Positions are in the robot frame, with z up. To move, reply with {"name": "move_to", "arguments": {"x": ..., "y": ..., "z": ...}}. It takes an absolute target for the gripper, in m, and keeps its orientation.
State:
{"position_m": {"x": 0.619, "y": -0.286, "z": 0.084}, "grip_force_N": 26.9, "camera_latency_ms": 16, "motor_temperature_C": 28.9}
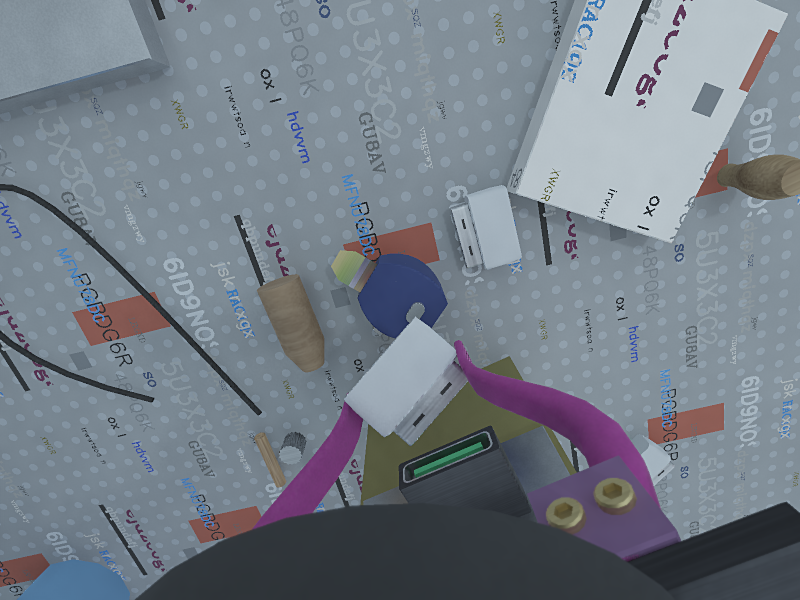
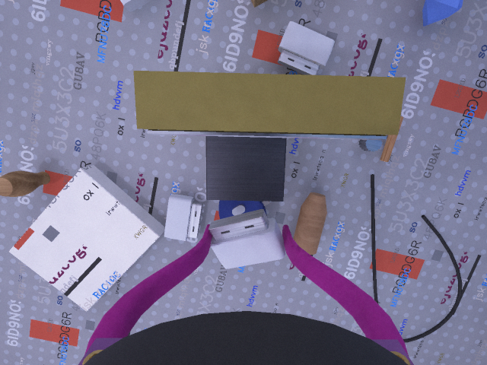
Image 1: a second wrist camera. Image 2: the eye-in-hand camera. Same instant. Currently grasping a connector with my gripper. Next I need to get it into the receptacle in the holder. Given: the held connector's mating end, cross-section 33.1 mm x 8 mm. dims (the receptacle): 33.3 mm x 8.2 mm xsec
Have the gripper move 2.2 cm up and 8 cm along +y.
{"name": "move_to", "arguments": {"x": 0.619, "y": -0.206, "z": 0.106}}
